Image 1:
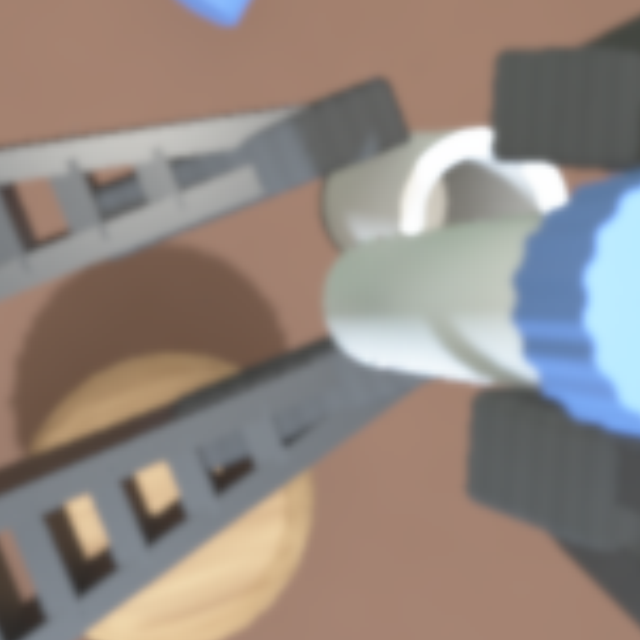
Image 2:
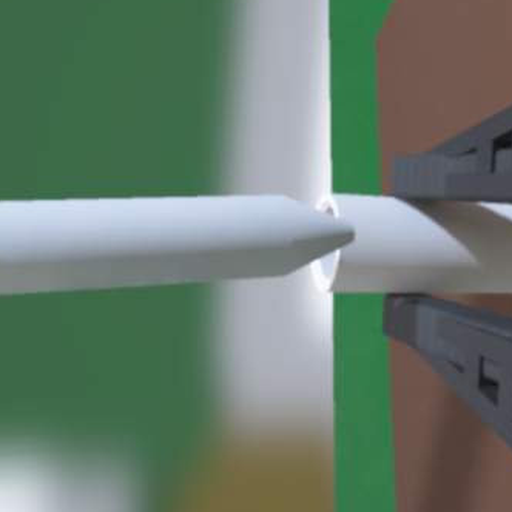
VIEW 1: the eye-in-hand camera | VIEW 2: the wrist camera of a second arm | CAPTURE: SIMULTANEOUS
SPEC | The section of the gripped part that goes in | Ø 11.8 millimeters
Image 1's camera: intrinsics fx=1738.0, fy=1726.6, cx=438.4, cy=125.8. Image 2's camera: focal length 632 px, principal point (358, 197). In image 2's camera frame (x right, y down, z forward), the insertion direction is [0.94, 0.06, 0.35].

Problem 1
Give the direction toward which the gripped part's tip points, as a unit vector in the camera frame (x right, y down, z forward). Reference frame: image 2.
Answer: [0.95, -0.02, 0.31]

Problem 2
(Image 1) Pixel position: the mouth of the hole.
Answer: (485, 216)

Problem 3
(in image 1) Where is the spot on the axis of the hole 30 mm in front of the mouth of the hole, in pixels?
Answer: (592, 231)

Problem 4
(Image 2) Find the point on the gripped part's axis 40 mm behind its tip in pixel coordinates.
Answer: (59, 245)

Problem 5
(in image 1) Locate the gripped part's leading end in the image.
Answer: (360, 300)

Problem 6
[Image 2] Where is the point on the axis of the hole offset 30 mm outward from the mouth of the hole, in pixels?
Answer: (139, 236)

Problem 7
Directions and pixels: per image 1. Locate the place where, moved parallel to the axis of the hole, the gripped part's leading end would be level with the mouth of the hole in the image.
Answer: (360, 300)

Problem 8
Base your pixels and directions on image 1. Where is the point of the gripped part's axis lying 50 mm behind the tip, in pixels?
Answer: (522, 301)

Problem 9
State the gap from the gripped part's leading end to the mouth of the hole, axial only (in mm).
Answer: 0 mm

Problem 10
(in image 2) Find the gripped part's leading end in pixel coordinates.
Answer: (352, 232)

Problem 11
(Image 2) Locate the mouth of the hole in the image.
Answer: (324, 242)

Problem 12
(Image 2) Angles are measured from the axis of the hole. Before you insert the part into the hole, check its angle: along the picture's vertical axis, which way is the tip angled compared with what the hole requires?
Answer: Up

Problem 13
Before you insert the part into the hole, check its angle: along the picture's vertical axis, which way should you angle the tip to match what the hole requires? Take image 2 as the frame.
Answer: Down

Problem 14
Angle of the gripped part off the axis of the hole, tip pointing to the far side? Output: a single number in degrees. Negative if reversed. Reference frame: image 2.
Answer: -2

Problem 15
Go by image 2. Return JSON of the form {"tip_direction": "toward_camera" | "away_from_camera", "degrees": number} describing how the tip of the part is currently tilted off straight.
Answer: {"tip_direction": "toward_camera", "degrees": 2}

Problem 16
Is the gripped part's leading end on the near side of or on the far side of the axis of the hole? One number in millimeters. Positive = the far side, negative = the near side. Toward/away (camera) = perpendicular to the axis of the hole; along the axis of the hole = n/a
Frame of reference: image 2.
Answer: -15

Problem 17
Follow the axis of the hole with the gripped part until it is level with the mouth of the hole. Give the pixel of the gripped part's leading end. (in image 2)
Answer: (353, 232)

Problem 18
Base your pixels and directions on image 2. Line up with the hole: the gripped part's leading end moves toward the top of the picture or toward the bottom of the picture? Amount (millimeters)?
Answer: down, 2 mm

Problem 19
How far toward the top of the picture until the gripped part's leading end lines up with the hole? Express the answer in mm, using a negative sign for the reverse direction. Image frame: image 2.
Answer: -2

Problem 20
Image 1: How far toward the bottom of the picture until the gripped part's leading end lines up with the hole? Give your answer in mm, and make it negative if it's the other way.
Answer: -11

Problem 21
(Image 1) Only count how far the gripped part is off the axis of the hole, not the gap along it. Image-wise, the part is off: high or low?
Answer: Low
